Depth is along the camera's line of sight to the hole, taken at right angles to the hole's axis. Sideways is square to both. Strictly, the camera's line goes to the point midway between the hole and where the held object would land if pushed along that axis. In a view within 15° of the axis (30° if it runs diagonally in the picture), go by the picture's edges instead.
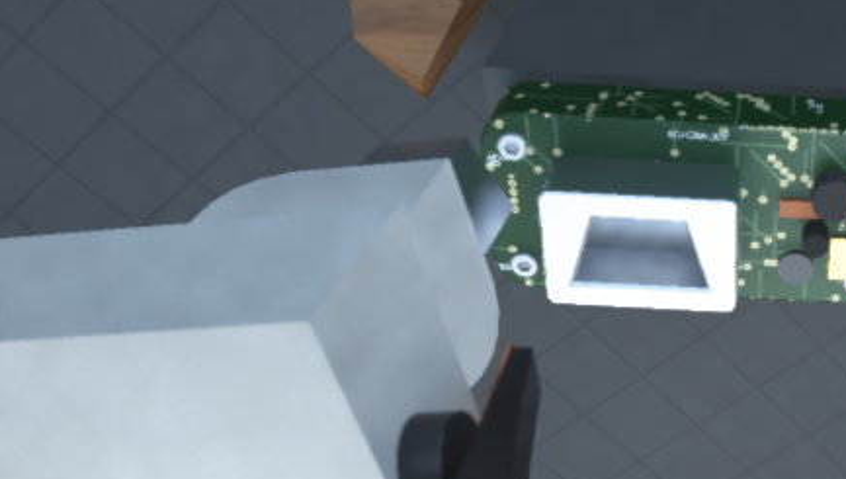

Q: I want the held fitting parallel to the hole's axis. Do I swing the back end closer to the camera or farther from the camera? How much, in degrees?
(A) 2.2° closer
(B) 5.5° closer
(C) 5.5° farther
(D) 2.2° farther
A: A

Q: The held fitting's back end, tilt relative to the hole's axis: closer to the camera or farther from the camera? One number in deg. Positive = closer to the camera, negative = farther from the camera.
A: -2.2

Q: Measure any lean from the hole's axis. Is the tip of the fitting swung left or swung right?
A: It's swung right.

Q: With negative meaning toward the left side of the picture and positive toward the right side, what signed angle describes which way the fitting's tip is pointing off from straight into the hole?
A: +4.7°

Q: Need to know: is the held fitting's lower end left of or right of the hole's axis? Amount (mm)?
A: left, 33 mm

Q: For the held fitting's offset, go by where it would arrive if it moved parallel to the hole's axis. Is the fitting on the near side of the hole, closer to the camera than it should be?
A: Yes

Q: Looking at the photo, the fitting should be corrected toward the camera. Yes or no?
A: No

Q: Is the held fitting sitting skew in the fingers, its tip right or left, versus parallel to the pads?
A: right

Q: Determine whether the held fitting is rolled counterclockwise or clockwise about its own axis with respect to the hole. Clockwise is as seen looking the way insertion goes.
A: counterclockwise

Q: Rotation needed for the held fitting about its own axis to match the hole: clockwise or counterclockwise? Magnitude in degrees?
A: clockwise, 11.5°
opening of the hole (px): (639, 254)
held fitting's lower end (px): (436, 175)
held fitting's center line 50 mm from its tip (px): (283, 379)
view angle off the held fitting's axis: 36.3°

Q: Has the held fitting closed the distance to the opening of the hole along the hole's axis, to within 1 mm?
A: yes
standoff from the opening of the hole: 1 mm
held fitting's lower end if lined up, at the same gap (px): (638, 258)
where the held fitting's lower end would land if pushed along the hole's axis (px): (438, 172)
